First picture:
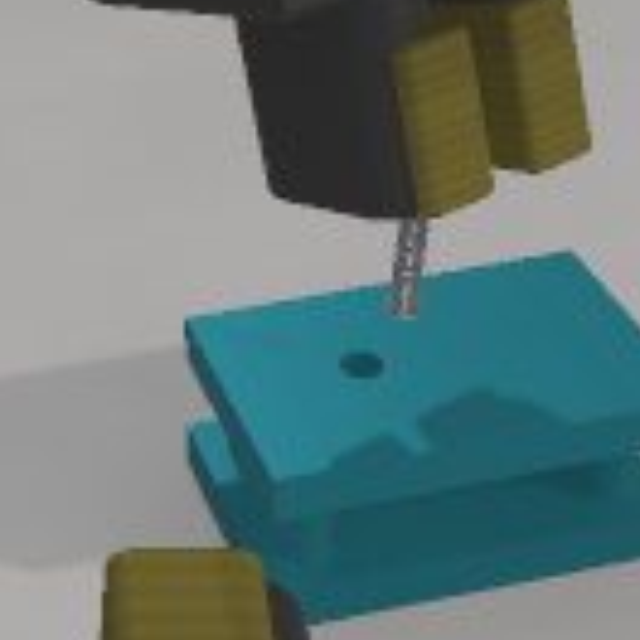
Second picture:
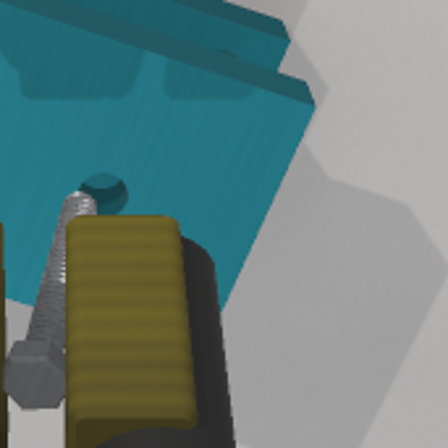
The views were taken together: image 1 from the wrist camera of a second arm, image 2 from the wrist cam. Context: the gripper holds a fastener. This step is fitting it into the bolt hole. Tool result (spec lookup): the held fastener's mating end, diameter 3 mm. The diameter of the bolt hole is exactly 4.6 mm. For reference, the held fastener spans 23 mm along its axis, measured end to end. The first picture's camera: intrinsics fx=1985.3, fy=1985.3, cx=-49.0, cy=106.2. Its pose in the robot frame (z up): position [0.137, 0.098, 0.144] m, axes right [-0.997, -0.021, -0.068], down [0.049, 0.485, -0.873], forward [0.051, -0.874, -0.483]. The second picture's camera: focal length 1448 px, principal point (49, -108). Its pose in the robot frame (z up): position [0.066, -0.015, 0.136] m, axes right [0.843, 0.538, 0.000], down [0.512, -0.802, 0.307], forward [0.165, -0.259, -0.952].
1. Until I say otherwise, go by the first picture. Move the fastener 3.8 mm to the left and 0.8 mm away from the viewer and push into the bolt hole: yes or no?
No. Tilt the fastener's tail end 4° to the left and 10° toward the viewer, pivoting on its leading end. Then make that move, and guide it straight in.
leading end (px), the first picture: (402, 313)
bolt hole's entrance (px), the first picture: (361, 364)
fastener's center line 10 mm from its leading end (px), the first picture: (414, 222)
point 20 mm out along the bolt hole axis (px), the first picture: (367, 199)
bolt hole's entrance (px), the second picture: (103, 195)
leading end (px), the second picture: (80, 205)
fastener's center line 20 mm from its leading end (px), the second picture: (39, 361)
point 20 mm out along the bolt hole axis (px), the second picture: (112, 326)
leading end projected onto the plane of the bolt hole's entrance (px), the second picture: (78, 164)
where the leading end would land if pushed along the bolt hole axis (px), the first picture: (399, 371)
